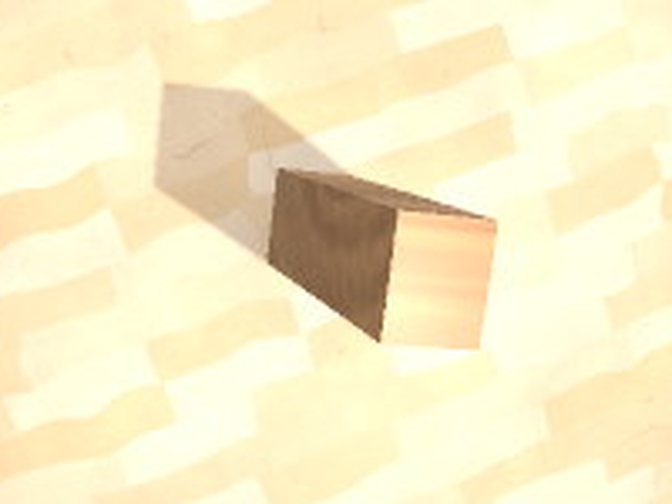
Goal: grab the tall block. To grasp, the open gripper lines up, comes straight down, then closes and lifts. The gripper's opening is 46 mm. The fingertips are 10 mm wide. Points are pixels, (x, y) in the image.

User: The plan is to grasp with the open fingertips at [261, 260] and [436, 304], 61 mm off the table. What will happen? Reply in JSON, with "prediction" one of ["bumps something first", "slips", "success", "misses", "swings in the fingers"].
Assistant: {"prediction": "success"}
